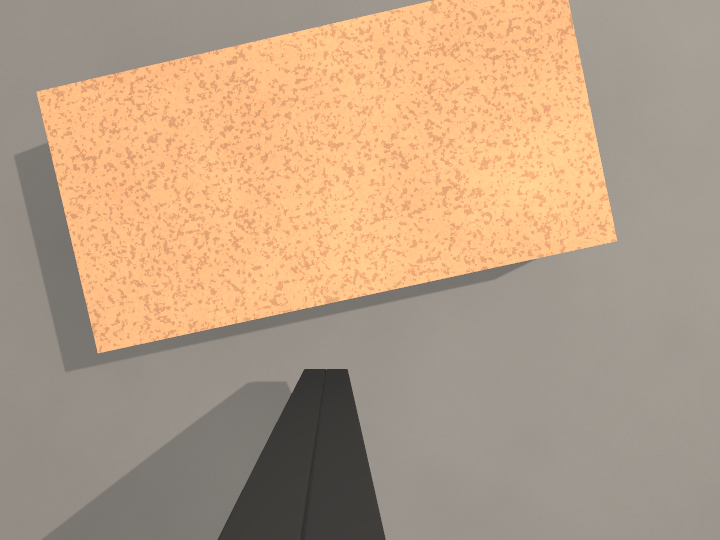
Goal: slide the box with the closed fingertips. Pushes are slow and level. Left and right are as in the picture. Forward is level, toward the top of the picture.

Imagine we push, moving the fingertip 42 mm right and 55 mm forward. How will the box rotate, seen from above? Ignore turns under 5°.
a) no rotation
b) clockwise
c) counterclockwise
c

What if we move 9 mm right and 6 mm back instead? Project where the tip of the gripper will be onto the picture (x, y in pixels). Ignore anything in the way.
(368, 409)

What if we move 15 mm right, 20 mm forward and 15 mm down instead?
(390, 288)
